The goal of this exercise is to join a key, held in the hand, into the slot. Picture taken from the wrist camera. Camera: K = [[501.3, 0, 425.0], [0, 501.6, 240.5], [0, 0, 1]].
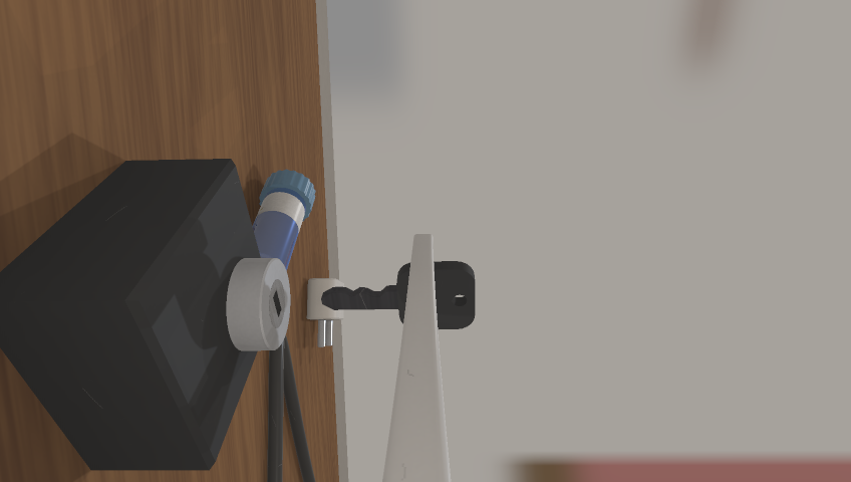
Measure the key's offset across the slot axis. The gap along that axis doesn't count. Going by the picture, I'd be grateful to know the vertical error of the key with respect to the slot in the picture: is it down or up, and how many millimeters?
Up, 1.3 mm
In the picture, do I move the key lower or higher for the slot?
Move it lower in the picture.
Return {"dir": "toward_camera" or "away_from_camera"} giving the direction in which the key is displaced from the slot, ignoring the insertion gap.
{"dir": "away_from_camera"}
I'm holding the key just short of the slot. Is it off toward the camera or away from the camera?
It's off away from the camera.
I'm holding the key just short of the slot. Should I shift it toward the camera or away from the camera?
I should shift it toward the camera.
